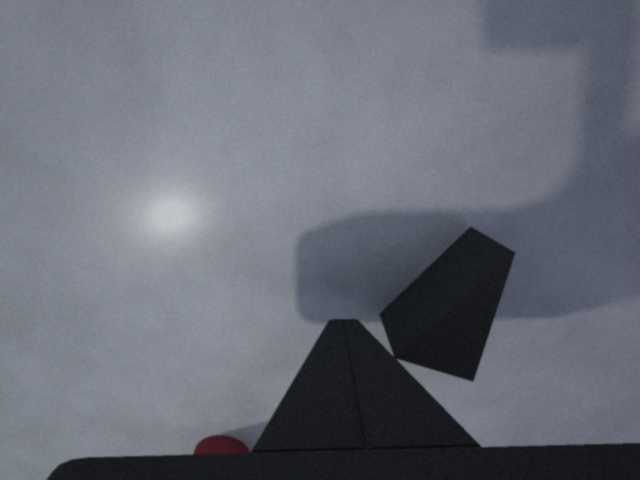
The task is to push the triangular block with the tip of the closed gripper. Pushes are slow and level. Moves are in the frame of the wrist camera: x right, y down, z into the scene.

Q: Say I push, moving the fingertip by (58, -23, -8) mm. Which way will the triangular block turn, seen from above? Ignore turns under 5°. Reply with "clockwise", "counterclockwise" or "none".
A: clockwise

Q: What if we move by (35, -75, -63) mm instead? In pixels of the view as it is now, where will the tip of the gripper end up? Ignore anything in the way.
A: (522, 72)

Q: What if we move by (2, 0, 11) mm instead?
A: (345, 315)
